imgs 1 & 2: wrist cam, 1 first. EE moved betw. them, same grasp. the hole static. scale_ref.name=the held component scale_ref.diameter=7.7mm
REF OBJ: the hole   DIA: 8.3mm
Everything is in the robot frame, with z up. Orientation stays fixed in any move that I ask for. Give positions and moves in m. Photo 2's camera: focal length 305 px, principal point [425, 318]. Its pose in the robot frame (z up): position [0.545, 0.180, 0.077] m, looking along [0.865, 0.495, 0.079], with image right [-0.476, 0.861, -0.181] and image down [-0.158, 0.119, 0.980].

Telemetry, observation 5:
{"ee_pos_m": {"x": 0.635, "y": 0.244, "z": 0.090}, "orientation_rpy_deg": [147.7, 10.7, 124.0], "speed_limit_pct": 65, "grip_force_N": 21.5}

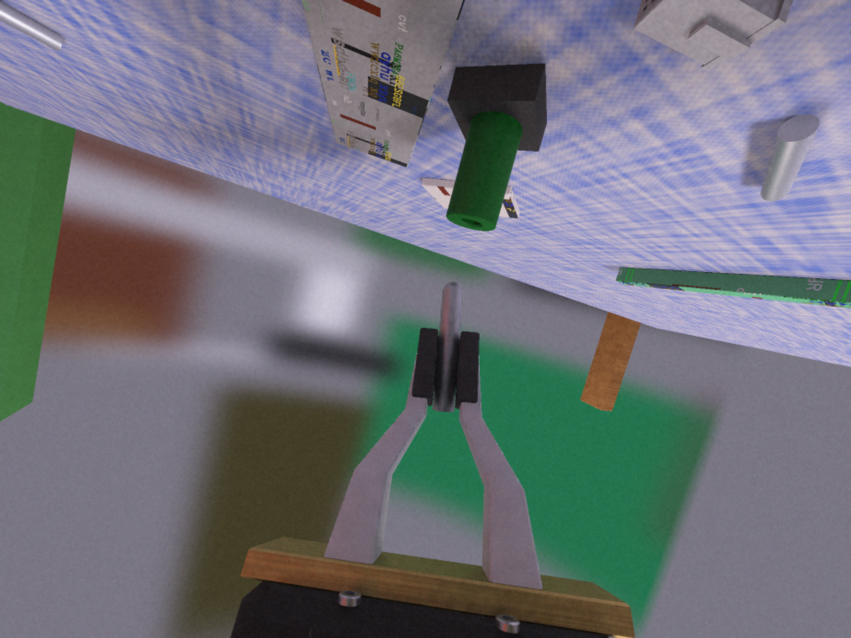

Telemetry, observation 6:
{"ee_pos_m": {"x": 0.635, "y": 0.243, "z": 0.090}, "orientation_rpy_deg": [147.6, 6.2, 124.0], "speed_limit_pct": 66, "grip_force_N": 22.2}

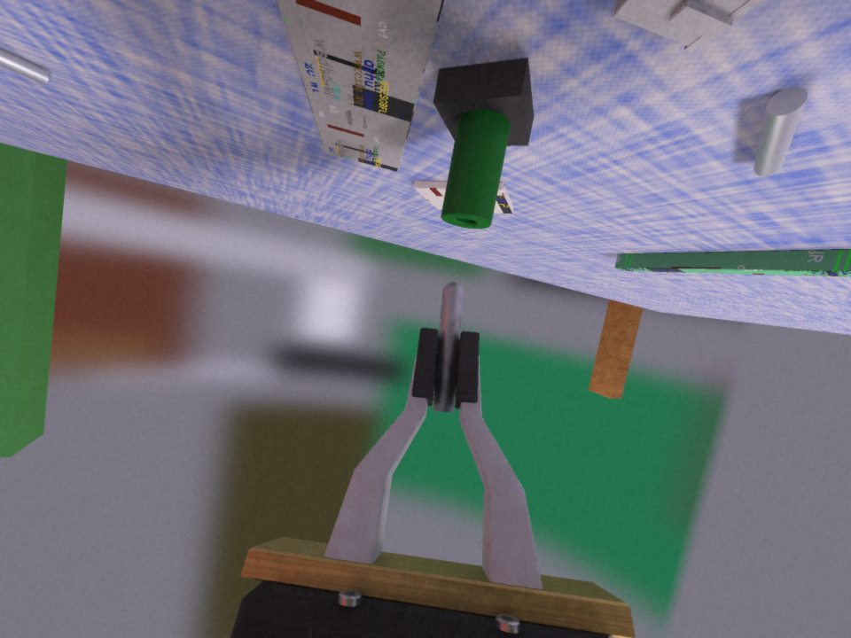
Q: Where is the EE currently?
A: {"x": 0.635, "y": 0.243, "z": 0.090}
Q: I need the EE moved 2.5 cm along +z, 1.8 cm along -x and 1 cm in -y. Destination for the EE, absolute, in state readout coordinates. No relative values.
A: {"x": 0.617, "y": 0.233, "z": 0.115}
